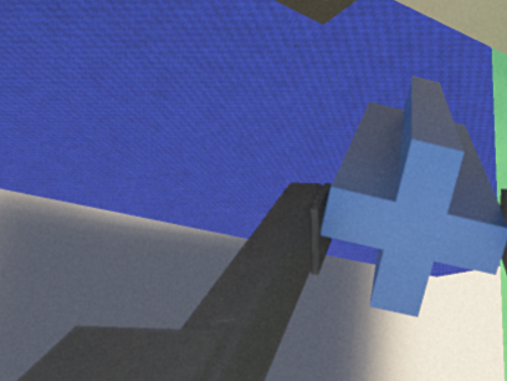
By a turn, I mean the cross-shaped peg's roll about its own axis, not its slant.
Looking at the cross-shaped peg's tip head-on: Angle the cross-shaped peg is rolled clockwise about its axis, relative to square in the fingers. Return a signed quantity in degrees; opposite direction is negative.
-12.4
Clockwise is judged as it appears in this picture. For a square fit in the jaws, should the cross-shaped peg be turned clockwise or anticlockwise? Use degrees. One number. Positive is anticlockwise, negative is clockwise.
12.4
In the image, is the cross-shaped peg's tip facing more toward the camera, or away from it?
away
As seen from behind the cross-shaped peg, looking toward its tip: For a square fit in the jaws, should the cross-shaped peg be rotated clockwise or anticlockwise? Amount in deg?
12.4° anticlockwise
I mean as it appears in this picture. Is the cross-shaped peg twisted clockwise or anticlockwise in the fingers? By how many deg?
12.4° clockwise
